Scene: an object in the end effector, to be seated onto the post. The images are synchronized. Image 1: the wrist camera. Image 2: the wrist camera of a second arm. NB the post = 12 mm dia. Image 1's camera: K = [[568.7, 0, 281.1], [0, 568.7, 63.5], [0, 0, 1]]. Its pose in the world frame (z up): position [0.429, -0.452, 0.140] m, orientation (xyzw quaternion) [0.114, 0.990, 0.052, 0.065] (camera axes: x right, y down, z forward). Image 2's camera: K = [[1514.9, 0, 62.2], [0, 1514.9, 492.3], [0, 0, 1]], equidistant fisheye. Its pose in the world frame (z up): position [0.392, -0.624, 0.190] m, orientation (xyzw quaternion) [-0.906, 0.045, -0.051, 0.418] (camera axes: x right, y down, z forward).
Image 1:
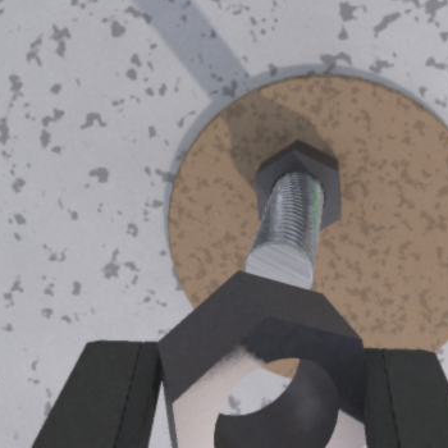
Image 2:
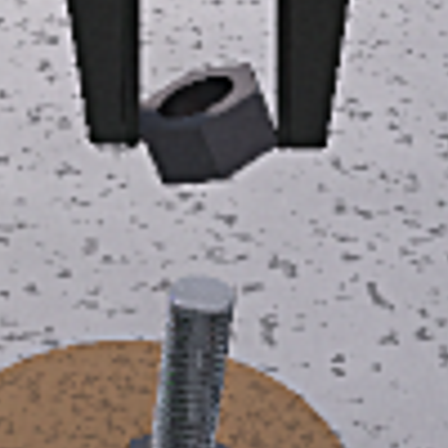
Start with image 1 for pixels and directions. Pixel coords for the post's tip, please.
[277, 275]
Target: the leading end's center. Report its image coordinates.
[248, 360]
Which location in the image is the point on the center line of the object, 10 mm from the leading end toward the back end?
[278, 421]
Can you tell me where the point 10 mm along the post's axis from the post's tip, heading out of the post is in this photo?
[269, 308]
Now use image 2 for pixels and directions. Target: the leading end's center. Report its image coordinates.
[218, 151]
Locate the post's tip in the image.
[202, 292]
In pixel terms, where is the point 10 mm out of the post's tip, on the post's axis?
[208, 242]
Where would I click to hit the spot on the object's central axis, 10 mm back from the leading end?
[196, 98]
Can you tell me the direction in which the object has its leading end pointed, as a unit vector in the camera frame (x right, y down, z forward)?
[0.40, 0.72, 0.56]
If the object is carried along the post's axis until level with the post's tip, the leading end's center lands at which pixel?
[199, 308]
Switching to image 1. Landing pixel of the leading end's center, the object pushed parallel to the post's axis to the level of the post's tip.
[279, 245]
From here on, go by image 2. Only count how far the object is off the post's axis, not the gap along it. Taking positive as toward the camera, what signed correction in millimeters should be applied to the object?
-5 mm
